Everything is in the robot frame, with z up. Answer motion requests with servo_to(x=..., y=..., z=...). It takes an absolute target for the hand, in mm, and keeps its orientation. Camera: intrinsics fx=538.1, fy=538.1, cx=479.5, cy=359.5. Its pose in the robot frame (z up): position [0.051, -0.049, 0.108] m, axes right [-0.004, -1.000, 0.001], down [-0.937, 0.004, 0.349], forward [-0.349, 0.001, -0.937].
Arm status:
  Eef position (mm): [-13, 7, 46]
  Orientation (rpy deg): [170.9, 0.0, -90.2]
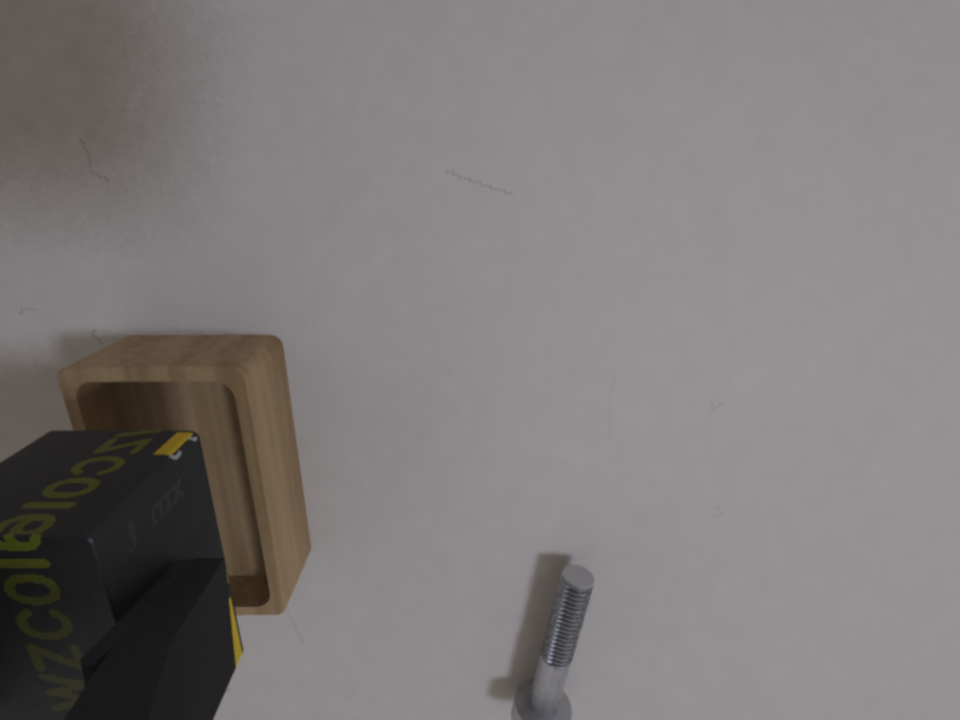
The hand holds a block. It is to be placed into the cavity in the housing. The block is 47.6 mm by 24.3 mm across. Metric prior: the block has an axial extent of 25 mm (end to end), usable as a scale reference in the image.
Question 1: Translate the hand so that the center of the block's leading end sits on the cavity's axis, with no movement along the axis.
servo_to(x=-12, y=9, z=46)
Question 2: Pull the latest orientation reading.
[170.9, 0.0, -90.2]
